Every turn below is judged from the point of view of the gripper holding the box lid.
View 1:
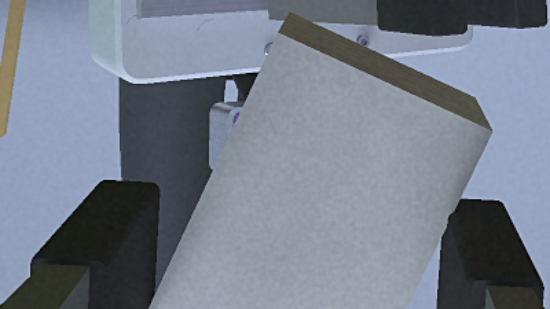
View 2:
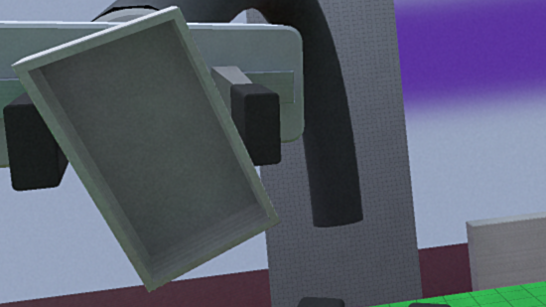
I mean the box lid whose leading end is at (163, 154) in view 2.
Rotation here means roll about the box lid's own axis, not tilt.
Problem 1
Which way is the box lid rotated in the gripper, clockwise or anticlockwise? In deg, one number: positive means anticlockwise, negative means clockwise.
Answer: -21
